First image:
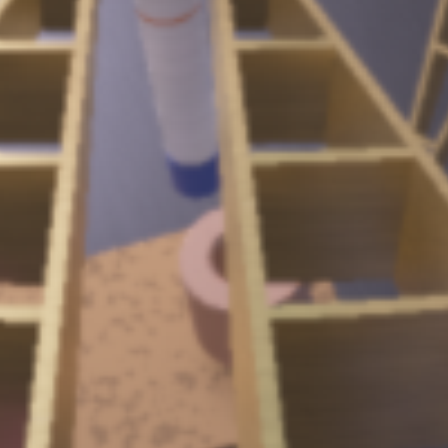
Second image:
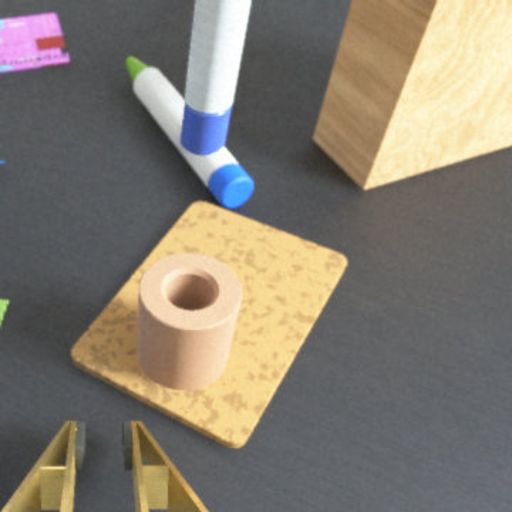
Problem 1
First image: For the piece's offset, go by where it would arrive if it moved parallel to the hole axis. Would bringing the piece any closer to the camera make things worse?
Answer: Yes
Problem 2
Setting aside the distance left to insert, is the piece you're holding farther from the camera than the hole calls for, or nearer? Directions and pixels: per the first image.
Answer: Nearer
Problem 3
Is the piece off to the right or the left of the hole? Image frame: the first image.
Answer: It's off to the left.
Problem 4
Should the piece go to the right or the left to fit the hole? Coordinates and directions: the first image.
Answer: It should go to the right.
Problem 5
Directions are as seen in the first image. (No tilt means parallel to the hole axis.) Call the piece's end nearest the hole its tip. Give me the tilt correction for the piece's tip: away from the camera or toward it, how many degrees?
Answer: Away from the camera, 1.6°
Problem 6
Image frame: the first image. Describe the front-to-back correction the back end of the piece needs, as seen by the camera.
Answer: Leaning toward the camera
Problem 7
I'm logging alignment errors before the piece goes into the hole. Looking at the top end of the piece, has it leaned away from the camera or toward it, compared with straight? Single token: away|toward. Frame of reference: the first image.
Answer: away
